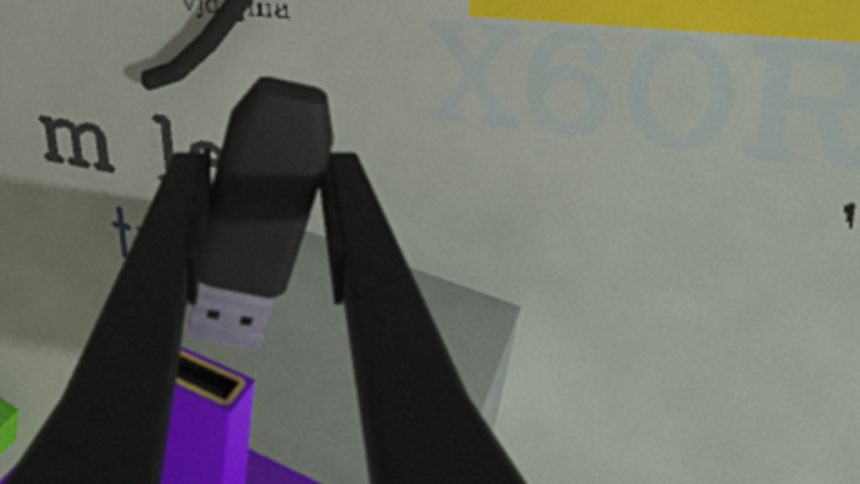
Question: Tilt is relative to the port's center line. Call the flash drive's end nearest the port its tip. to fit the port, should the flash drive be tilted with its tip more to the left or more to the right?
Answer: right

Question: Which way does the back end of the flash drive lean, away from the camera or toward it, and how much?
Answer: Toward the camera, 5 degrees.

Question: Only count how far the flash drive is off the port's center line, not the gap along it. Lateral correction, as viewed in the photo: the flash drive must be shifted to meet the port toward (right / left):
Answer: Left

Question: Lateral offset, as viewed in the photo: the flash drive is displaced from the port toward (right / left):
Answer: Right

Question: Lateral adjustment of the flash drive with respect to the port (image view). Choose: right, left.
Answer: Left

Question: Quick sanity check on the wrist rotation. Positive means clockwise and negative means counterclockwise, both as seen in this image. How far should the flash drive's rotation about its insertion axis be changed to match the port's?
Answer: 28°
